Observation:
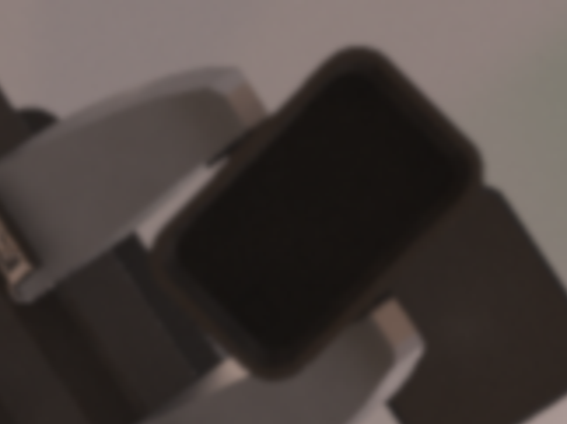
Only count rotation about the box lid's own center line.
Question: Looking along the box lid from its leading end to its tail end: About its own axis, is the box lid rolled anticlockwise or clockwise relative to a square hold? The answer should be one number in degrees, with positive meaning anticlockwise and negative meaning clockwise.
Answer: 11.0
